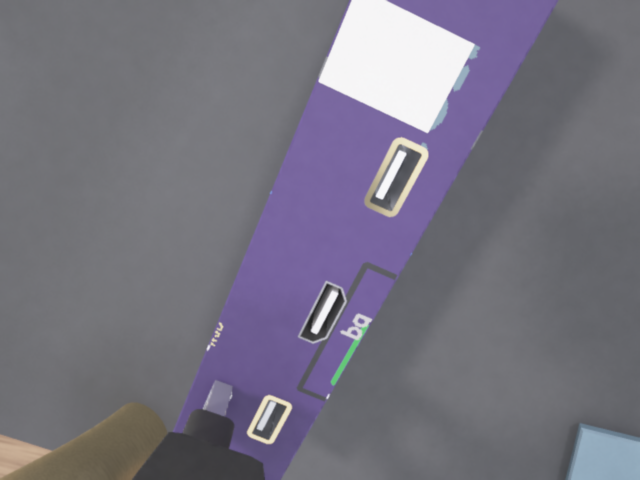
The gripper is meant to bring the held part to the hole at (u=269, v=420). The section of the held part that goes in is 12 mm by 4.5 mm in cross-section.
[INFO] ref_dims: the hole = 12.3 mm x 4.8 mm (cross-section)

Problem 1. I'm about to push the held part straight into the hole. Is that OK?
No. Tilt the held part's tail end 4° left and 4° away from the camera, pivoting on its tip. Move the held part 13 mm right and 1 mm away from the camera. Then guide it straight in.
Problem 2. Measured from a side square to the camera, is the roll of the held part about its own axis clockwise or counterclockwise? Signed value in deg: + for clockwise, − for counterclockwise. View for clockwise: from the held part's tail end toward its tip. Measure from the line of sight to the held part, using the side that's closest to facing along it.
5
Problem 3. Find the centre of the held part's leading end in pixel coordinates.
(216, 401)
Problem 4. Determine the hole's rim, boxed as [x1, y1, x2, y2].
[251, 398, 287, 440]
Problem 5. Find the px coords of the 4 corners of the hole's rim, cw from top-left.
(269, 398), (287, 406), (269, 440), (251, 433)
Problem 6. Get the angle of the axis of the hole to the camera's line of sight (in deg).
45
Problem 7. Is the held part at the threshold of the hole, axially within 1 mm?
yes
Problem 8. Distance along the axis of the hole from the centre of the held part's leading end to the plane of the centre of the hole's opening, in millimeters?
1 mm
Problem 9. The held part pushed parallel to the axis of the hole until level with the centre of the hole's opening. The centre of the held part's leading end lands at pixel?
(217, 399)
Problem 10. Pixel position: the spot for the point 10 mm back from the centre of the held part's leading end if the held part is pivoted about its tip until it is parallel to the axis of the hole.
(202, 434)
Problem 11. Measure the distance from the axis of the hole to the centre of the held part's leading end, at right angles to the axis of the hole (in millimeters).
13
